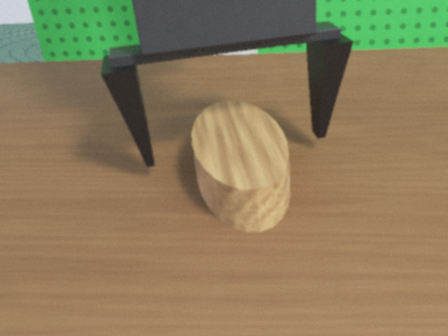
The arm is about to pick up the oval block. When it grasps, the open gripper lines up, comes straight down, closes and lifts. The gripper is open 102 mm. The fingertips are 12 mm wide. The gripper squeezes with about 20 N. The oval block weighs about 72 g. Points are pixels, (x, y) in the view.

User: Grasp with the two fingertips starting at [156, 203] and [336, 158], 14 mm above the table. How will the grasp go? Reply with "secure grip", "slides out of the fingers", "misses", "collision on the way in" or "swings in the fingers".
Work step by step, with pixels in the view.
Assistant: Way in: clear.
The fingers overlap it by 11 mm from their tips.
Width at the pads: 48 mm
Once gripped, the pads press on it about 10° from head-on.
Weight: about 72 g
Center of mass: [239, 156], 30 mm horizontally from the middle of where it's gripped
The pads can hold that.
Answer: secure grip
